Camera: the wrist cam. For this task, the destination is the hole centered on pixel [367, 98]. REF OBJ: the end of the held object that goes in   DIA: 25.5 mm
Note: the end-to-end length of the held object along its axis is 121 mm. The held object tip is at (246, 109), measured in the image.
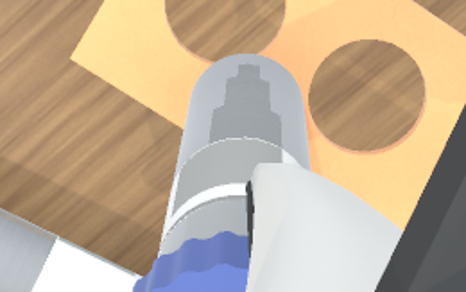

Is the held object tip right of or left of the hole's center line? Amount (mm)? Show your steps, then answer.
Tip at (246, 109), hole at (367, 98)
Gap along the axis ≈ 0.7 mm
Pushed straight in, it lands at (246, 108)
Its miss has a component of 120.7 px left
Scale that way ≈ 4.51 px/mm
Offset = 120.7 / 4.51 = 26.8 mm
Answer: Left, 26.8 mm
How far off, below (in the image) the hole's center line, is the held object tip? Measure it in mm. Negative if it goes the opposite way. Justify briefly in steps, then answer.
Tip at (246, 109), hole at (367, 98)
Gap along the axis ≈ 0.7 mm
Pushed straight in, it lands at (246, 108)
Its miss has a component of 9.7 px down in the image
Scale that way ≈ 4.42 px/mm
Offset = 9.7 / 4.42 = 2.2 mm
Answer: 2.2
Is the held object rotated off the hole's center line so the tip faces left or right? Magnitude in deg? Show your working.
Tip at (246, 109)
50 mm back along its center line: (242, 187)
If it were straight, that would be at (248, 176)
The difference has a component of 5.3 px left
At about 5.45 px/mm, that's 5.3 / 5.45 = 1.0 mm
Its tail end leans asin(1.0 / 50) = 1° that way, so its tip points right
Answer: Right, 1°
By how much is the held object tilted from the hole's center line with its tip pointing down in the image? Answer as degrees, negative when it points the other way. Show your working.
Tip at (246, 109)
50 mm back along its center line: (242, 187)
If it were straight, that would be at (248, 176)
The difference has a component of 11.4 px down in the image
At about 5.21 px/mm, that's 11.4 / 5.21 = 2.2 mm
Its tail end leans asin(2.2 / 50) = 3° that way, so its tip points up in the image
Answer: -3
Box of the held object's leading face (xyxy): [195, 58, 298, 158]
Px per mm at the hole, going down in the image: 4.4
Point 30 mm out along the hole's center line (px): (382, 134)
